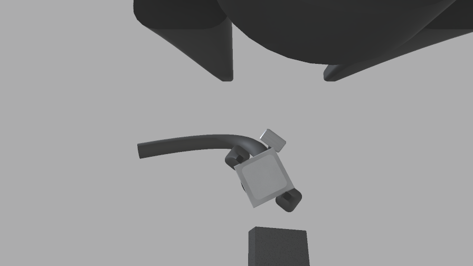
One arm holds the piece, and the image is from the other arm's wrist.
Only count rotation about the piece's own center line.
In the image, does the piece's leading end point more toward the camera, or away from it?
Toward
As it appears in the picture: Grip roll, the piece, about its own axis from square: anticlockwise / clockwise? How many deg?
Clockwise, 25.8°
